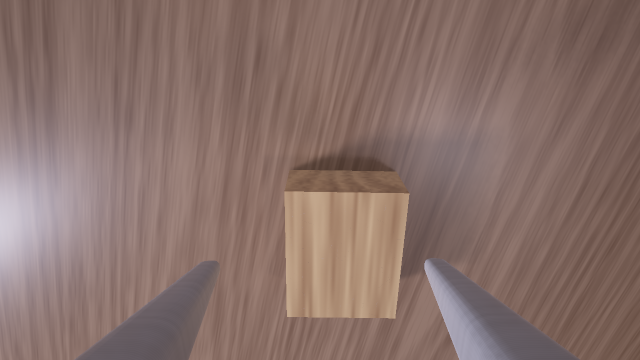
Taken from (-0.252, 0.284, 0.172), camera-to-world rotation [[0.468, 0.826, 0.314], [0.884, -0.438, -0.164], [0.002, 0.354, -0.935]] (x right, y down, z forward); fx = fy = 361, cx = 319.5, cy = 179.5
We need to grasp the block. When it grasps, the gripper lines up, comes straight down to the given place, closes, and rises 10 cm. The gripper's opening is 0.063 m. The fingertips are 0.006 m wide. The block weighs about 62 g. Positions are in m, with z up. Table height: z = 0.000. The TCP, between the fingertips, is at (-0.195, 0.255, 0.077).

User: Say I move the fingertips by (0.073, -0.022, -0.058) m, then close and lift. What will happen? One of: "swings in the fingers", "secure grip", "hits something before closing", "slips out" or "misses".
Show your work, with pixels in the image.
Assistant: Open fingertips: (288, 322) and (407, 321)
Their height above the table: 0.018 m
Way in: clear.
Between the pads: nothing. They close 0.008 m to the side of it.
Answer: misses
